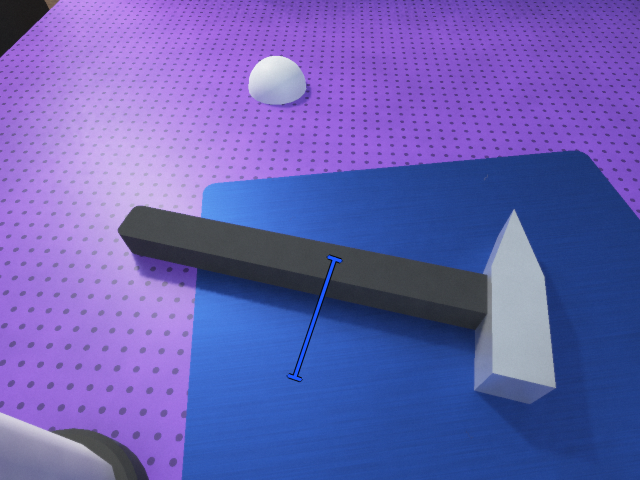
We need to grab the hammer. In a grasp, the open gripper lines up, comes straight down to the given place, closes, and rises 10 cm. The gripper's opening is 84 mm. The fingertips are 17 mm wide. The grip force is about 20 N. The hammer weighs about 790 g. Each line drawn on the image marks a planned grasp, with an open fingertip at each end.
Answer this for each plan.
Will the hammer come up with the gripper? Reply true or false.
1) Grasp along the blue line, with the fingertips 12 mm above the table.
false
